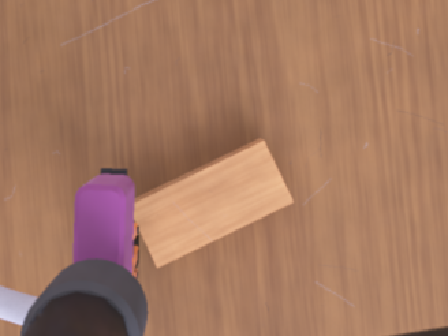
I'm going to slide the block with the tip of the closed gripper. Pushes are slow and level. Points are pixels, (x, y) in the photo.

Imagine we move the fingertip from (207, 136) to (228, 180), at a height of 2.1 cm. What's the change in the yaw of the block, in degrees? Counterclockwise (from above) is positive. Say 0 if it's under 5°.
-24
